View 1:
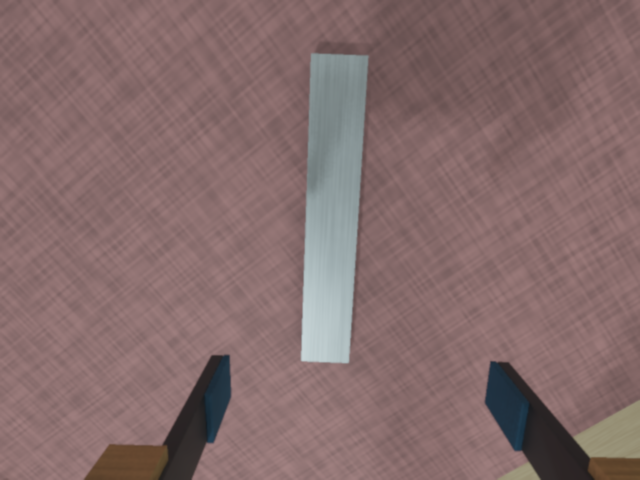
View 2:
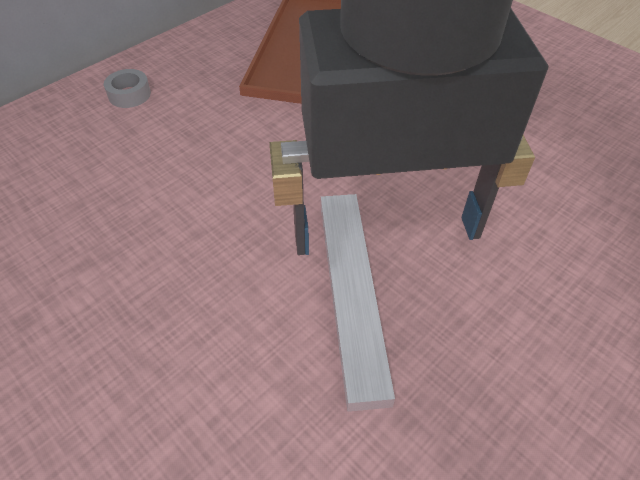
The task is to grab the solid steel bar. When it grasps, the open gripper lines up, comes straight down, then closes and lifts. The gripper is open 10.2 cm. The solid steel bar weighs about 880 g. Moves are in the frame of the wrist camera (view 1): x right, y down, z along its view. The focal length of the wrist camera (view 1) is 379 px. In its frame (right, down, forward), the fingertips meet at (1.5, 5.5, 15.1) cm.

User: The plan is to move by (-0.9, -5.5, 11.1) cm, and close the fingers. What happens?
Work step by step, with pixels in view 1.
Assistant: Open fingertips: (256, 239) and (403, 242)
Their height above the table: 0.8 cm
Way in: clear.
The fingers overlap it by 0.8 cm from their tips.
Width at the pads: 3.4 cm
Once gripped, the pads press on it head-on.
Weight: about 880 g
Center of mass: (331, 220), 1.4 cm horizontally from the middle of where it's gripped
The pads can hold that.
Answer: It's held firmly, and lifts cleanly.

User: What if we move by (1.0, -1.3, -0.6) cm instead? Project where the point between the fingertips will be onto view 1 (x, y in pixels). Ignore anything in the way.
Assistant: (387, 348)

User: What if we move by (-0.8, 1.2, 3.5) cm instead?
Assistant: (335, 376)

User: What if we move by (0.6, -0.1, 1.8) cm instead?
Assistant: (367, 361)

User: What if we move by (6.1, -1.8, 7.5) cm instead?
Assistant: (448, 302)

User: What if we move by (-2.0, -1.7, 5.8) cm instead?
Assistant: (311, 310)

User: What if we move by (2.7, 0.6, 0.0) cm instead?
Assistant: (426, 393)

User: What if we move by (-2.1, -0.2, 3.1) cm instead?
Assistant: (307, 350)

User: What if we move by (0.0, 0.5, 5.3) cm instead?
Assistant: (348, 352)
